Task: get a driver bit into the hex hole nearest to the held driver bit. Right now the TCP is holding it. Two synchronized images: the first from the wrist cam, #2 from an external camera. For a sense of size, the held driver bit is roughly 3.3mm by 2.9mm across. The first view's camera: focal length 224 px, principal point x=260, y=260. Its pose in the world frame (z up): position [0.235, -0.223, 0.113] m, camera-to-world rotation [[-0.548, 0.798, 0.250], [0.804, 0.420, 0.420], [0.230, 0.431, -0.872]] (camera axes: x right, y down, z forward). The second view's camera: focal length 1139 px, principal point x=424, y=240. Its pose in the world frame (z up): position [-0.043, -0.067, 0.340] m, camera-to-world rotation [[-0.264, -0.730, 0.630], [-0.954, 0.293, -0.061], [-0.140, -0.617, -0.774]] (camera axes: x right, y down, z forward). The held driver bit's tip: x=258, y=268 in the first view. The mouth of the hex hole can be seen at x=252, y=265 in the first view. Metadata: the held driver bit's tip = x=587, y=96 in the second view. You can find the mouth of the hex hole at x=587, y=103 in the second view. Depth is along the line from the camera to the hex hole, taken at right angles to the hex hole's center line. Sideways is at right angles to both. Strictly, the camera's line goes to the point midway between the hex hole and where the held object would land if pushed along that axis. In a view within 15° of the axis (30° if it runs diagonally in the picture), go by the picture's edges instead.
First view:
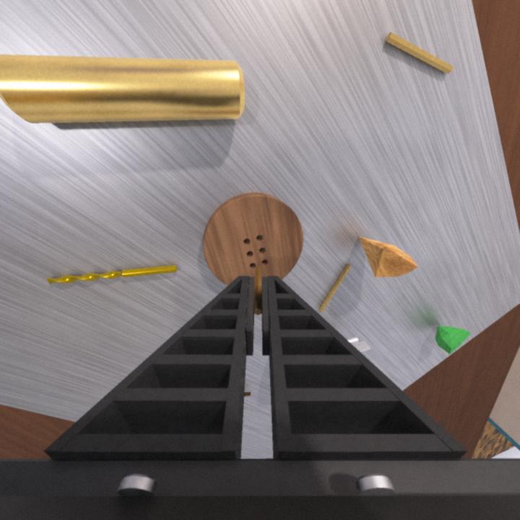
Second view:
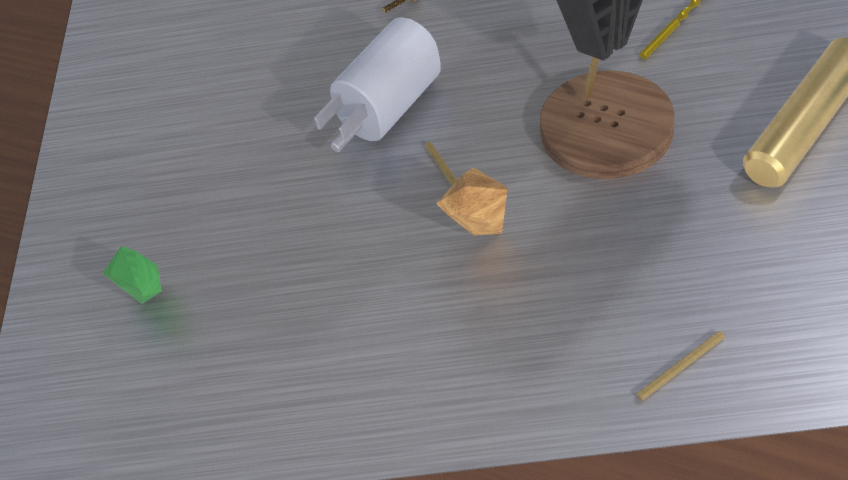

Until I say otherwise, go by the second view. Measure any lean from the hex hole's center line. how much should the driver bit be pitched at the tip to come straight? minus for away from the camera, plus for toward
-8°
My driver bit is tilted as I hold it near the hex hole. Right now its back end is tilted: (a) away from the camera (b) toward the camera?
a
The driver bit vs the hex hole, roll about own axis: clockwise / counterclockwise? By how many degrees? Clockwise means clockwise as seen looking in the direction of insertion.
Hard to tell from this view: somewhere between 41° clockwise and 2° clockwise. A closer look or another angle would help.
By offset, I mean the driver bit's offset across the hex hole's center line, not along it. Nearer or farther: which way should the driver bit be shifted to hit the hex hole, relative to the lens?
Farther
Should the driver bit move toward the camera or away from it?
away
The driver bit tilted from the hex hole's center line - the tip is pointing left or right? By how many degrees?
left, 11°
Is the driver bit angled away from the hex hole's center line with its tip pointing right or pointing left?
left
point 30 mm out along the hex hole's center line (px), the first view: x=267, y=297
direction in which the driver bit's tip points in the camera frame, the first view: [0.00, -0.38, 0.93]
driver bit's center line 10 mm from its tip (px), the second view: x=591, y=76
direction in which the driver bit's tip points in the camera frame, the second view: [-0.06, 0.71, 0.70]
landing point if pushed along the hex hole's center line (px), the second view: x=587, y=107
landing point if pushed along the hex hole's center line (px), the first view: x=255, y=262
